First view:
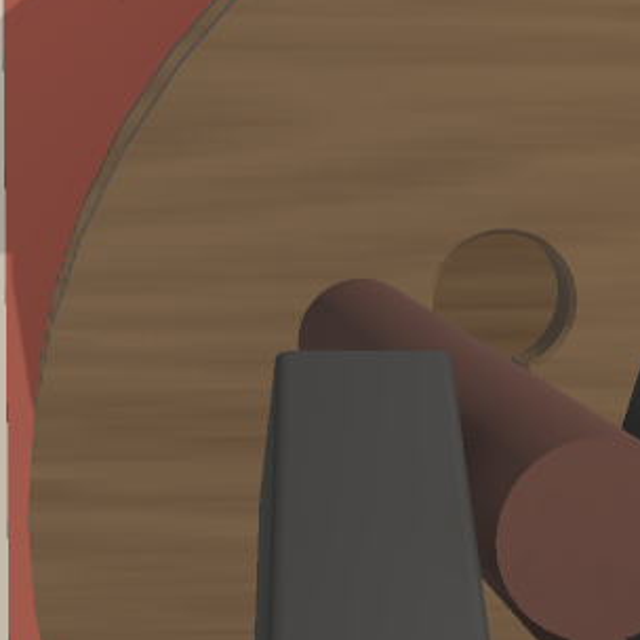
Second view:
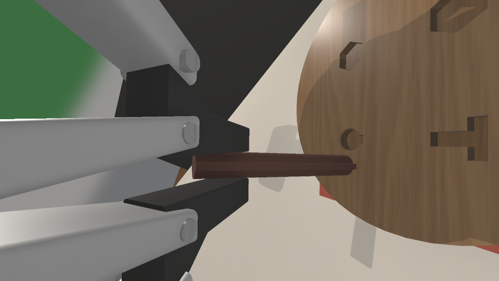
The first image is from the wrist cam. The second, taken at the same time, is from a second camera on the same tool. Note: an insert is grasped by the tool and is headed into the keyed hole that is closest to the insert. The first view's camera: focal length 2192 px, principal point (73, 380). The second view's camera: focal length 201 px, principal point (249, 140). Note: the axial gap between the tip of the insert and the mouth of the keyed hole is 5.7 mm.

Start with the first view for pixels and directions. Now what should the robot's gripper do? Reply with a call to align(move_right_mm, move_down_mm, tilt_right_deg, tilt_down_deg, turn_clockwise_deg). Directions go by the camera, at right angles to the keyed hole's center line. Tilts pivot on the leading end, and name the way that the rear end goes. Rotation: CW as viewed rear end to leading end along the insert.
align(12.0, -2.0, -2, 2, 0)
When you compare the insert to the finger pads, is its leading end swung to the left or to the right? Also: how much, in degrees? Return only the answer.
left, 1.6°
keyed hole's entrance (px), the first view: (502, 303)
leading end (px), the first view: (360, 340)
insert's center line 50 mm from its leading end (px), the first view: (503, 460)
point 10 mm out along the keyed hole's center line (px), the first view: (527, 323)
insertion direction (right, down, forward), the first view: [0.00, -0.19, 0.98]
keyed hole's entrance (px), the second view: (349, 140)
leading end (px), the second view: (344, 165)
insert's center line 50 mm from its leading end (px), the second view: (247, 164)
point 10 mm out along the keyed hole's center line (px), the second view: (334, 139)
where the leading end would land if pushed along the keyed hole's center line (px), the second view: (352, 164)
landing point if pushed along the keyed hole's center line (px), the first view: (350, 328)
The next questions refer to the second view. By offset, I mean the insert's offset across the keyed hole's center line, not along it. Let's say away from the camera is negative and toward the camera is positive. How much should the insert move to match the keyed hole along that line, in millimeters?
-1 mm
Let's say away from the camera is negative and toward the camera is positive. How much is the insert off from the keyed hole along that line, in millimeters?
+1 mm
